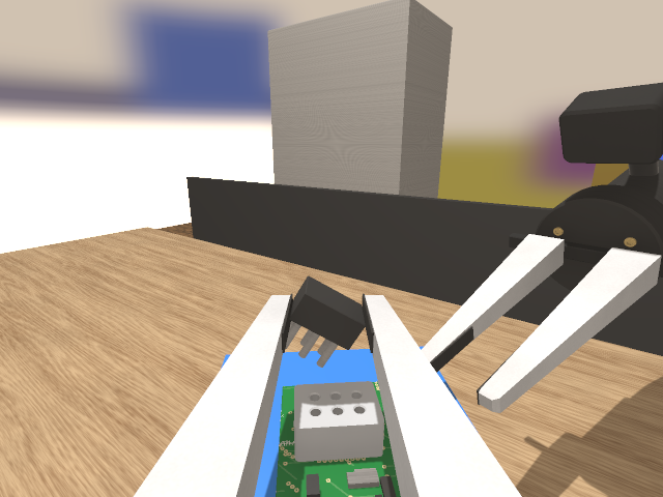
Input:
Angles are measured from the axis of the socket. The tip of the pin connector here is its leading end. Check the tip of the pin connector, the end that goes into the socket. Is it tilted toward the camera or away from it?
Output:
Away from it
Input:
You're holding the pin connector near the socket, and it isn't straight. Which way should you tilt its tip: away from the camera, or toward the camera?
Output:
toward
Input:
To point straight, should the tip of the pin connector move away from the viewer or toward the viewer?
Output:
toward
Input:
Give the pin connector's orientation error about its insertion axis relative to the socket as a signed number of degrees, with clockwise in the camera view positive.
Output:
4°
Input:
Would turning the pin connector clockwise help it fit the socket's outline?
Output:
No.
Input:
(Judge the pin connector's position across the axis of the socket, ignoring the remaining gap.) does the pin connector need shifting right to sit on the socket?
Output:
yes
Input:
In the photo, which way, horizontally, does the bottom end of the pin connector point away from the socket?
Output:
Left
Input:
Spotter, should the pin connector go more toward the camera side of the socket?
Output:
Yes
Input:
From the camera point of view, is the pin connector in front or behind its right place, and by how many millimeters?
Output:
Behind, 13.3 mm
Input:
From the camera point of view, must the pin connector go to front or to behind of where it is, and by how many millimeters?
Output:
To front, 13.3 mm
